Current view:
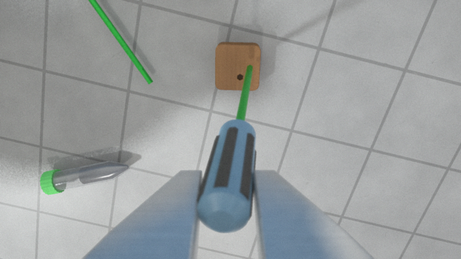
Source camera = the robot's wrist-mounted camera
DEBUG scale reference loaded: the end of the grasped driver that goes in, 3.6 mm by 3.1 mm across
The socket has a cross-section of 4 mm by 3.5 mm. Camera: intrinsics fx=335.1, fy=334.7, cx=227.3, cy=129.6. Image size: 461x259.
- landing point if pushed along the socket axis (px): (249, 65)
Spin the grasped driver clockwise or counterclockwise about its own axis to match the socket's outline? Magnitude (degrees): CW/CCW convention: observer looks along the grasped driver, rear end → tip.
Hard to tell from this view: somewhere between 8° clockwise and 31° counterclockwise. A closer look or another angle would help.
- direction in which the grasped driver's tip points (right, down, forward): [0.11, -0.47, 0.88]
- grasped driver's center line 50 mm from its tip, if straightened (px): (252, 88)
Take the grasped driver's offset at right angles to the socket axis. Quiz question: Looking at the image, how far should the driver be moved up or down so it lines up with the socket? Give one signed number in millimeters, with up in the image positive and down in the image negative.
-6.9 mm
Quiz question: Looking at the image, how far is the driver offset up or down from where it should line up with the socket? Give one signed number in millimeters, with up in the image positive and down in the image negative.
+6.9 mm
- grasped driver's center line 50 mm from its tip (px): (243, 103)
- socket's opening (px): (240, 77)
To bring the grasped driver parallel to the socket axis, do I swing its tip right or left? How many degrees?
left, 4°
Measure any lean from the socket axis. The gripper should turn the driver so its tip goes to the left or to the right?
So the tip goes to the left.
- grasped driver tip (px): (249, 67)
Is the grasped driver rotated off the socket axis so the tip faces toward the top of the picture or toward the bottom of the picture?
up
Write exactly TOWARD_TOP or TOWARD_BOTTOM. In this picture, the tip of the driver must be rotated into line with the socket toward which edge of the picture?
TOWARD_BOTTOM
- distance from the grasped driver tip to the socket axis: 8.8 mm
